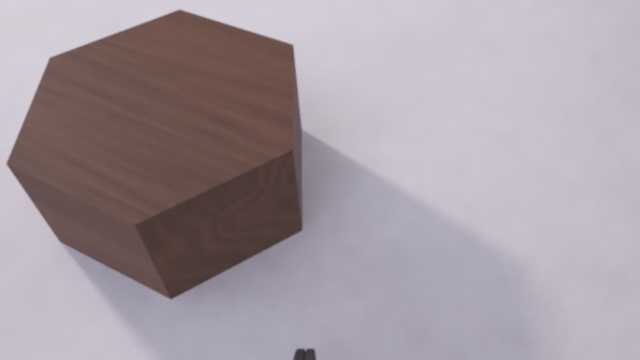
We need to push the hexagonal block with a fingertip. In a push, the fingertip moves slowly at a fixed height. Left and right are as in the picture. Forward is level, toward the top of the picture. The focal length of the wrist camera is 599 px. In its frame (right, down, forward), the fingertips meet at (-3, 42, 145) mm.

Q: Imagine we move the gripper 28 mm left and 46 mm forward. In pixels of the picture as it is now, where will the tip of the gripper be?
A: (213, 207)

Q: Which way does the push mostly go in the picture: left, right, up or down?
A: up

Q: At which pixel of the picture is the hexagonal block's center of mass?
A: (175, 143)

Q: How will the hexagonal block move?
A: It slides along with almost no turn.

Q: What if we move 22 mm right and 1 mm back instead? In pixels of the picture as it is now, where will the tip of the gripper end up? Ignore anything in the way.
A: (397, 357)

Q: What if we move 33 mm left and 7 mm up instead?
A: (161, 346)
